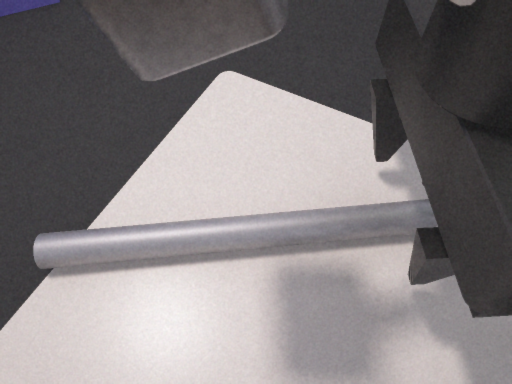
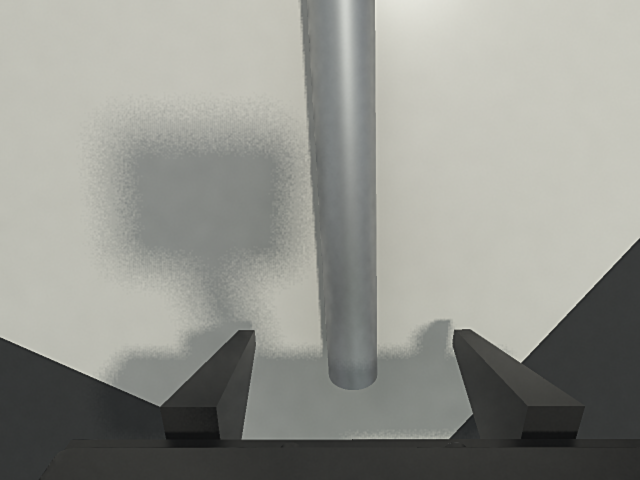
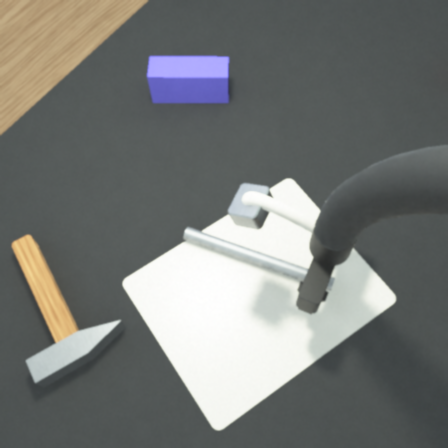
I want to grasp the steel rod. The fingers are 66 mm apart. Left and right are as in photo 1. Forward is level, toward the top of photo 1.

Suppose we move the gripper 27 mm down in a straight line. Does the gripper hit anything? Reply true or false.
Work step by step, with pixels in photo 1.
Path of the gripper's tip: (396, 213) to (381, 236)
Height above the table: 14 mm to -14 mm
After 14 mm, a finger hits the table at (370, 176).
Answer: true
